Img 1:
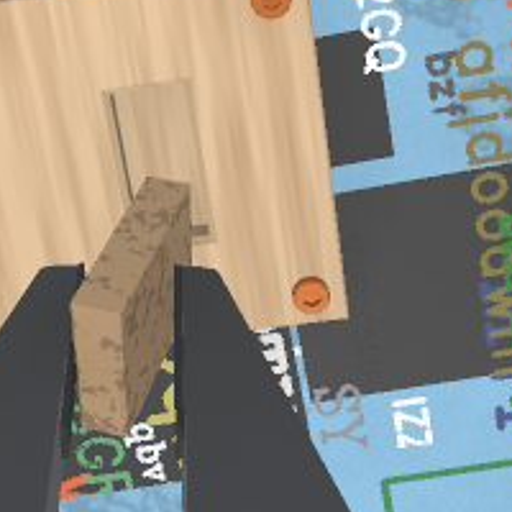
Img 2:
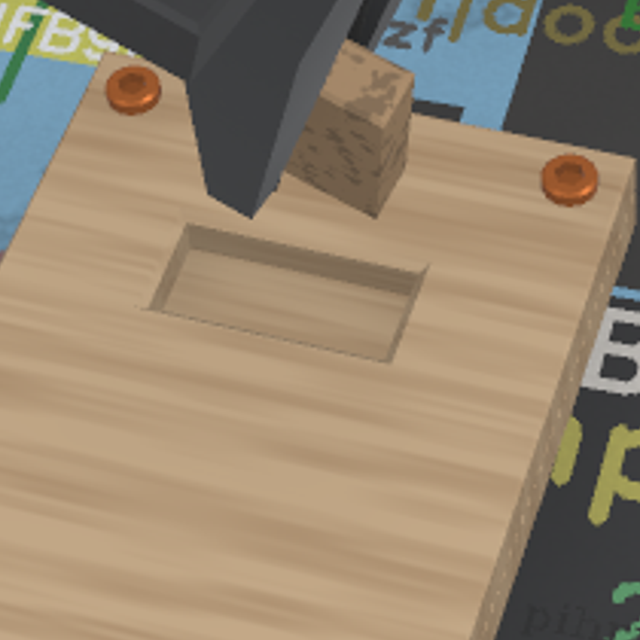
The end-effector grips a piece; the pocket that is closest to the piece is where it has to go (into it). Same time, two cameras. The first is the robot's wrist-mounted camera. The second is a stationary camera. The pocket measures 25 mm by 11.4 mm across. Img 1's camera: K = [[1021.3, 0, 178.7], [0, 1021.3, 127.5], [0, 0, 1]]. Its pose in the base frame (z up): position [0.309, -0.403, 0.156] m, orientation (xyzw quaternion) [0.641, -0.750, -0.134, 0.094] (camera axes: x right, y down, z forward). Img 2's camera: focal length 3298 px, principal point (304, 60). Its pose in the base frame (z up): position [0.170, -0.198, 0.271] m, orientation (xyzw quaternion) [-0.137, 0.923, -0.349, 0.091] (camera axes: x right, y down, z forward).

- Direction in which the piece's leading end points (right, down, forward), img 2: [-0.01, 0.36, 0.93]
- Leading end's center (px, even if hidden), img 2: (301, 149)
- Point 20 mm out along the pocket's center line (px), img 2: (266, 155)
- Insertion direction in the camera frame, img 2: [0.07, 0.67, 0.74]
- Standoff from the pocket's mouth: 19.5 mm
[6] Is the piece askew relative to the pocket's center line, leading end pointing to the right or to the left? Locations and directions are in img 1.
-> Right
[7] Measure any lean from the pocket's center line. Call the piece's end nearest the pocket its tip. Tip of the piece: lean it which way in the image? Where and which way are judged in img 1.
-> Left
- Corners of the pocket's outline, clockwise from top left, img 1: (108, 95), (184, 84), (209, 237), (137, 247)
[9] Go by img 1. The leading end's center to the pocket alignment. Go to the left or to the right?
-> Left
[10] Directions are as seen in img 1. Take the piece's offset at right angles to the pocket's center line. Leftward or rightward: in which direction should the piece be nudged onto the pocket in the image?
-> Leftward
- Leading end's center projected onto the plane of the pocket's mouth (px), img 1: (176, 183)
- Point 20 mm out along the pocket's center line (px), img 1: (153, 221)
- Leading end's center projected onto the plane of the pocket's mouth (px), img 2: (315, 274)
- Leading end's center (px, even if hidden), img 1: (171, 237)
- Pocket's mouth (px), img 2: (282, 283)
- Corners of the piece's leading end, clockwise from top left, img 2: (229, 84), (397, 171), (373, 214), (204, 126)
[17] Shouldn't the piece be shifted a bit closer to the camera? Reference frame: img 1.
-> Yes
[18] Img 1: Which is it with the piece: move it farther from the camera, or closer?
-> Move it closer to the camera, 2.2 mm.
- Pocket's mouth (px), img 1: (160, 168)
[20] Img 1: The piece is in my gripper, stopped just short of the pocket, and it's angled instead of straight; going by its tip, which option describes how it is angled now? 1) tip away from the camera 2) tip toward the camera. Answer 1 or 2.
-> 2
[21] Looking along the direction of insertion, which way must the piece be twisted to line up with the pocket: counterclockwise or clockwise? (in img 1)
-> counterclockwise
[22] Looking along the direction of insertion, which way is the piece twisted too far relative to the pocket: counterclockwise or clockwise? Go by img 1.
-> clockwise
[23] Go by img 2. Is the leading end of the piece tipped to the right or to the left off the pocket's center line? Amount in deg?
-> Left, 2°
